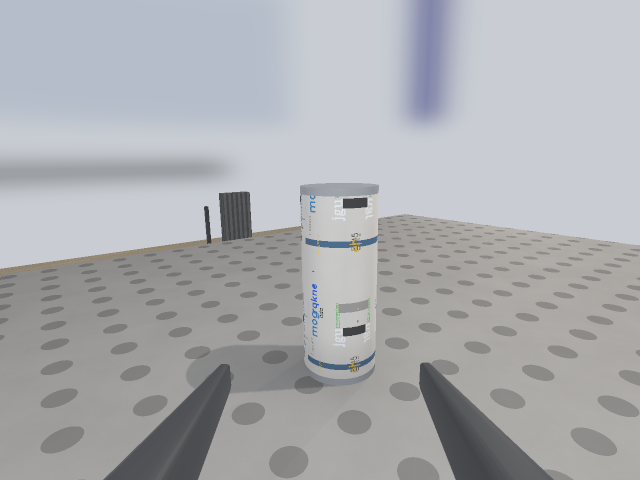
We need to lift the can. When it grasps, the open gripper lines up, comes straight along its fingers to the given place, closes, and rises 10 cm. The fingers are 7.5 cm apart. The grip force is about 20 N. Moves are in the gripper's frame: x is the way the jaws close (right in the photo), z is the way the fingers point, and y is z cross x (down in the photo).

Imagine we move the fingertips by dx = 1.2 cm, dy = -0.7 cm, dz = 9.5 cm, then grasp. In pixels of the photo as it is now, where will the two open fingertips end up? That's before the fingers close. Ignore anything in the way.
(285, 281) and (400, 279)

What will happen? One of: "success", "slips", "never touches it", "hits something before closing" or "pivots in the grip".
slips

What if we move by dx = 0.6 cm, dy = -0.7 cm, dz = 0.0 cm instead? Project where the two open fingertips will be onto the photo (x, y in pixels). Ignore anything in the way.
(243, 359) and (435, 357)

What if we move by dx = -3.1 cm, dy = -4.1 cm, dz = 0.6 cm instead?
(147, 274) and (339, 272)
